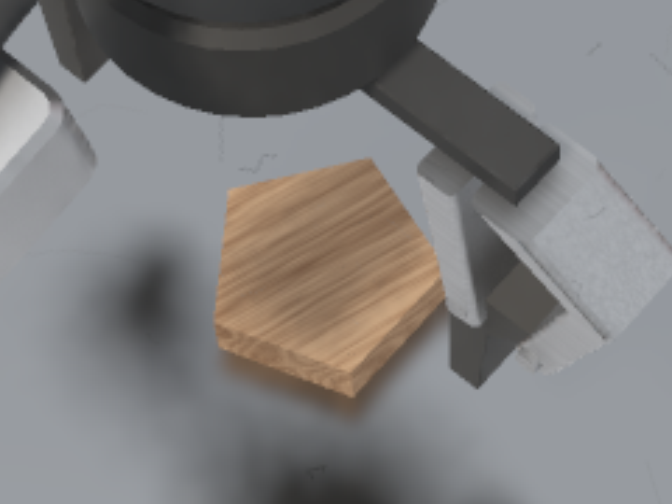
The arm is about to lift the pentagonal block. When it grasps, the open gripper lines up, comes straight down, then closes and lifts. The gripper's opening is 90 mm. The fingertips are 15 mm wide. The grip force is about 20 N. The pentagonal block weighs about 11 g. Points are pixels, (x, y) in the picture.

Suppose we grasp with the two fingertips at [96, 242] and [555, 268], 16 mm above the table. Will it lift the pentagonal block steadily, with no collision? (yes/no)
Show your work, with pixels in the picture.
Way in: clear.
Between the pads: nothing. They close 4 mm short of it.
Answer: no
